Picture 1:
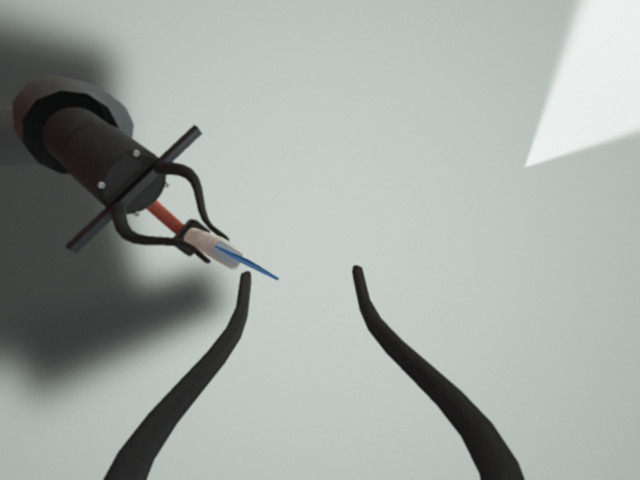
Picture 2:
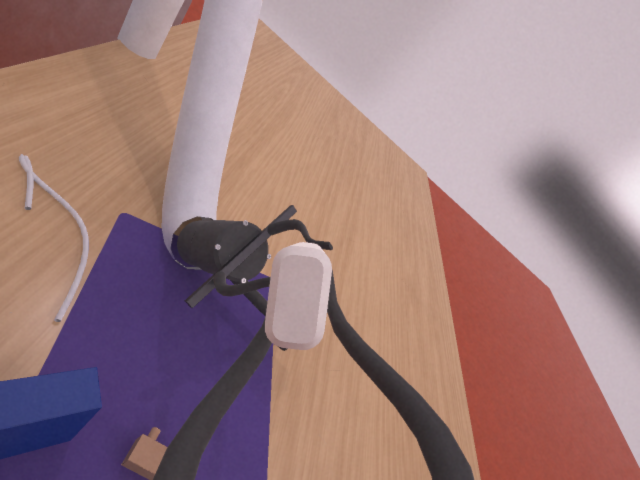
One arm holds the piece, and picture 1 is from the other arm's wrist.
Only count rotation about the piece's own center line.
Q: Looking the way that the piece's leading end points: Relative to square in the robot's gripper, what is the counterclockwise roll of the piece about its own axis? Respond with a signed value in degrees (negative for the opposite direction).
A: -10

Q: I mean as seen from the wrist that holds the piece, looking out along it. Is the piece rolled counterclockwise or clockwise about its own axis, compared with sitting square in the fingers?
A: Clockwise

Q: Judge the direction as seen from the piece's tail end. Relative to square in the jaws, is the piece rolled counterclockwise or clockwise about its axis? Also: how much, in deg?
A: 10° clockwise

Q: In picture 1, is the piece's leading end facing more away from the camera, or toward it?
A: Toward
